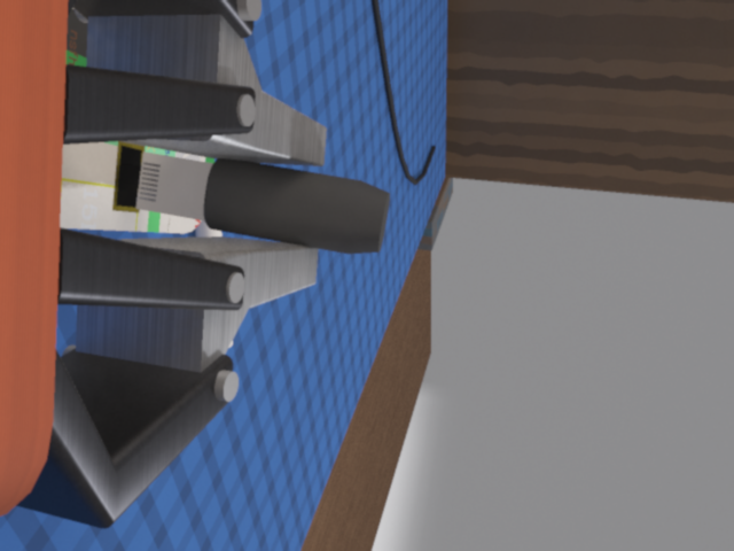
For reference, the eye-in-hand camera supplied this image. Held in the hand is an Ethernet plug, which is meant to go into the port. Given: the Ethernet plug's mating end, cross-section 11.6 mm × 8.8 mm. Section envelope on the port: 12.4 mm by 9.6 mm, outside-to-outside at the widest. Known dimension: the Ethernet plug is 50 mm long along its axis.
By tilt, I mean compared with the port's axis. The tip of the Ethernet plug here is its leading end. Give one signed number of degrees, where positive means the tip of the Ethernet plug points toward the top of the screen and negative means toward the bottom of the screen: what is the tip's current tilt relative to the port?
4

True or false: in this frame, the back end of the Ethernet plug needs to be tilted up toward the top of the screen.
True

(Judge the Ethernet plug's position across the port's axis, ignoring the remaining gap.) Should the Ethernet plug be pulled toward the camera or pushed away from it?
pushed

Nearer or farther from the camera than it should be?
nearer

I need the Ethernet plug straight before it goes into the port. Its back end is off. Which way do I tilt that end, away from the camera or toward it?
Toward the camera.
